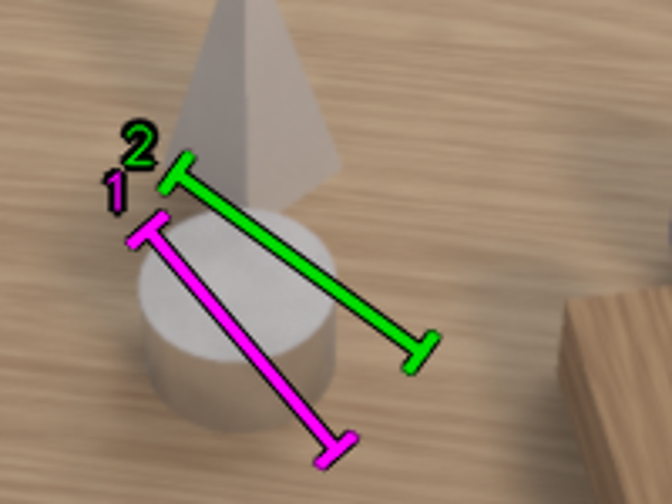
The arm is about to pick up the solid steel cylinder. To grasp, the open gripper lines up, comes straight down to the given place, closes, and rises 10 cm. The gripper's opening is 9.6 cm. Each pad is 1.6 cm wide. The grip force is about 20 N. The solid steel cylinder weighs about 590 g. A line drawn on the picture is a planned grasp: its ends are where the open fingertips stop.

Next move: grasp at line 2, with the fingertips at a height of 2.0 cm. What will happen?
It slips out as the fingers close.
